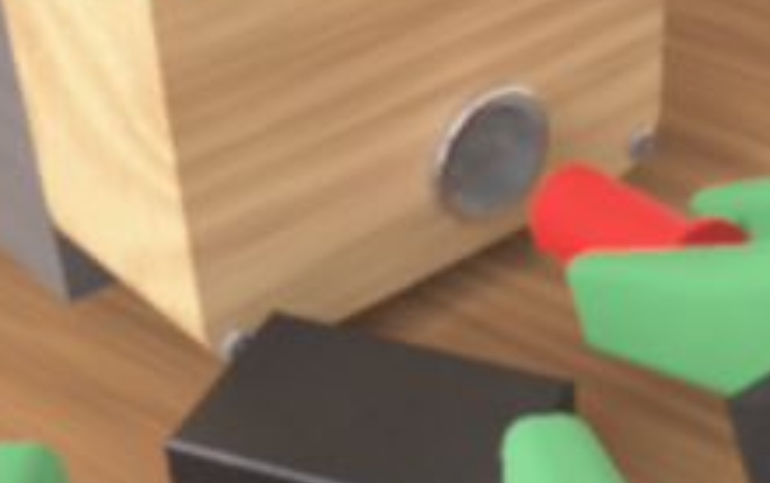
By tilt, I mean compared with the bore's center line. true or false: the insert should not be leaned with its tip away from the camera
true
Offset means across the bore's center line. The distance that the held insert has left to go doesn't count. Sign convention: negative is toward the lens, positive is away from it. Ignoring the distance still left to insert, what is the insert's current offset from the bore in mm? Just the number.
5.0
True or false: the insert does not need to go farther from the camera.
True
